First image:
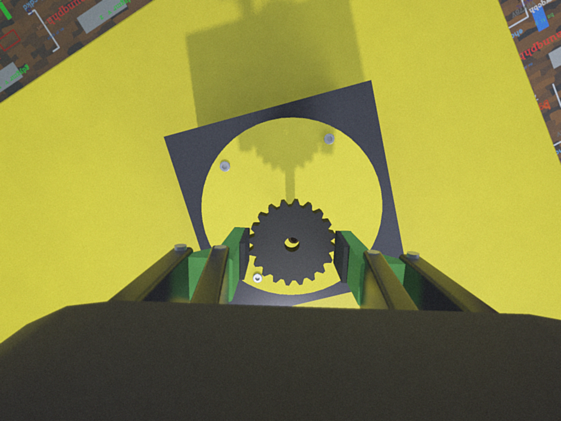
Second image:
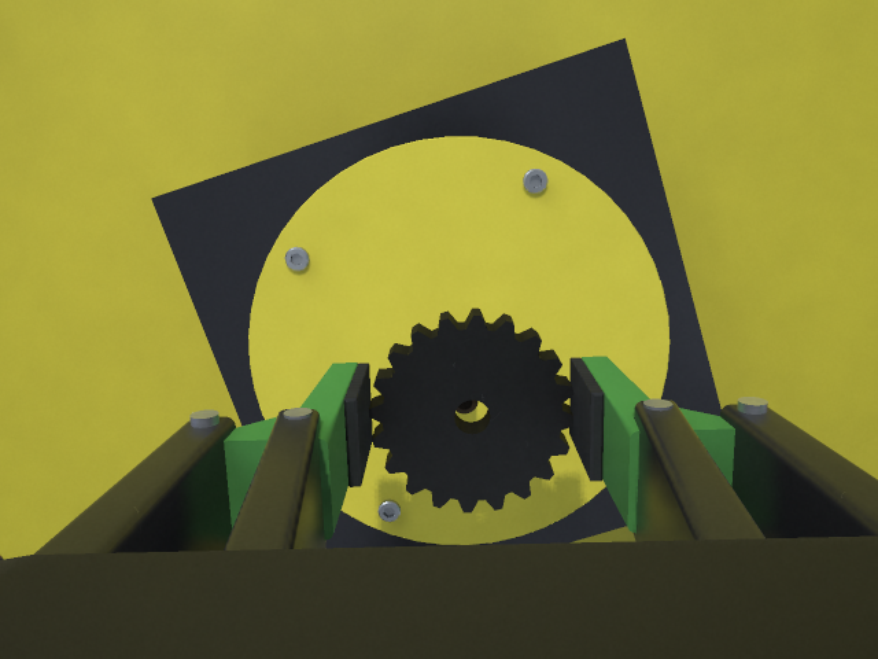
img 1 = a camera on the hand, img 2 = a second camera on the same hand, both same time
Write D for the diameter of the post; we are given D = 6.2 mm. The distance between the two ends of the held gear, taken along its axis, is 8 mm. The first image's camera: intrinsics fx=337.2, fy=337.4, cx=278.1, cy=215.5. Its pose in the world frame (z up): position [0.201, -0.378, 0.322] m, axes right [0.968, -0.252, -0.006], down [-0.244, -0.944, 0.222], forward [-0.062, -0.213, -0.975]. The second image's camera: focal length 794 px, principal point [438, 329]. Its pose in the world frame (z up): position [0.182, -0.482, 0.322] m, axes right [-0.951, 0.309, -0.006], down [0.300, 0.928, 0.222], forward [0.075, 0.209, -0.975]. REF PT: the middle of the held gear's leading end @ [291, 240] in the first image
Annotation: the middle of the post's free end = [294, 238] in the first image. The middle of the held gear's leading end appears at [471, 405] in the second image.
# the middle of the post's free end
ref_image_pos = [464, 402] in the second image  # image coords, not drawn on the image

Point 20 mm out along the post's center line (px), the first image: [295, 251]
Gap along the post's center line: 0.24 cm
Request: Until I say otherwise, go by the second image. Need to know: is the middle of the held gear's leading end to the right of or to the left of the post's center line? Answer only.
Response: Right
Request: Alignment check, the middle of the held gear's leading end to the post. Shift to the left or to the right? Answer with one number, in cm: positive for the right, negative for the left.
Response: -0.14
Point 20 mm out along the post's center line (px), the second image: [467, 434]
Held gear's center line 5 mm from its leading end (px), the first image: [291, 243]
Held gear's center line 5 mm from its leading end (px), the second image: [471, 413]
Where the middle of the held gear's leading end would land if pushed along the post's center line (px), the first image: [291, 238]
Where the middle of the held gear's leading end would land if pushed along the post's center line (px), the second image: [470, 402]
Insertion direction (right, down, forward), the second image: [0.01, -0.22, 0.98]
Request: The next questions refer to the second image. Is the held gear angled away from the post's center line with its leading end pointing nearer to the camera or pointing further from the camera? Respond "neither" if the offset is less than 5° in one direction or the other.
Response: neither
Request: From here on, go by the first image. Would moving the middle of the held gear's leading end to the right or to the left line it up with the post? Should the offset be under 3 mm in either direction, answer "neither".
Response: neither
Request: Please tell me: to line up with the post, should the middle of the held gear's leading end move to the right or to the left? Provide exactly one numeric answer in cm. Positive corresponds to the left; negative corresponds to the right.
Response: -0.13
